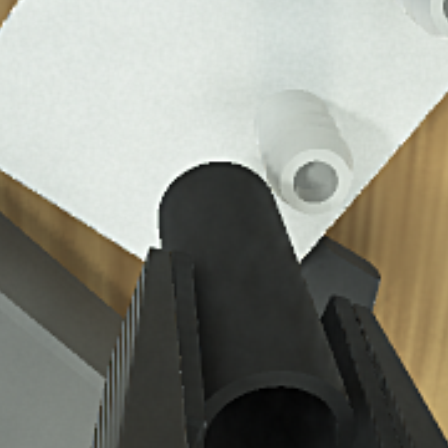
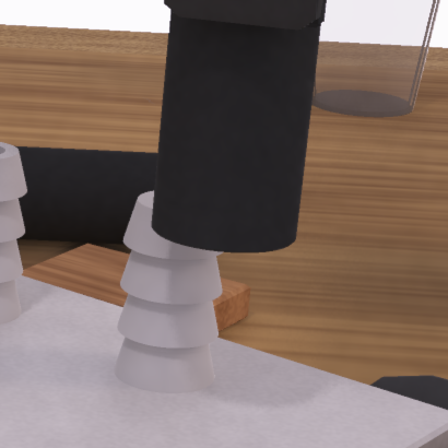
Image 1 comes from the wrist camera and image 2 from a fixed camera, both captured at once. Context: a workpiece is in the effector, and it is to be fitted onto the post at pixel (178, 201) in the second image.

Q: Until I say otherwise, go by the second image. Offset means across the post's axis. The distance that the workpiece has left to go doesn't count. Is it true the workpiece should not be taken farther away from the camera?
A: No
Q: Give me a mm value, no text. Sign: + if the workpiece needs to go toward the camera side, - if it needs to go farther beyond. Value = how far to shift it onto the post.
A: -13.3
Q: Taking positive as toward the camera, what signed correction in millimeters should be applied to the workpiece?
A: -13.3 mm
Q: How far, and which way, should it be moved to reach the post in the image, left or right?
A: 5.6 mm left
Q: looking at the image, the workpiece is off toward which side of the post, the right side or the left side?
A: the right side
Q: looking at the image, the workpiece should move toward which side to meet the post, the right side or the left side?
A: the left side
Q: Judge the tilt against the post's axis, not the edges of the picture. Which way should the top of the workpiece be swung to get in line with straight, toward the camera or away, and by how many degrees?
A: Toward the camera, 2°
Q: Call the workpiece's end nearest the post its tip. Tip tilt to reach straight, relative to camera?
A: 2° away from the camera.
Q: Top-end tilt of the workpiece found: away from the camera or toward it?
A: The top end is tilted 2° away from the camera.
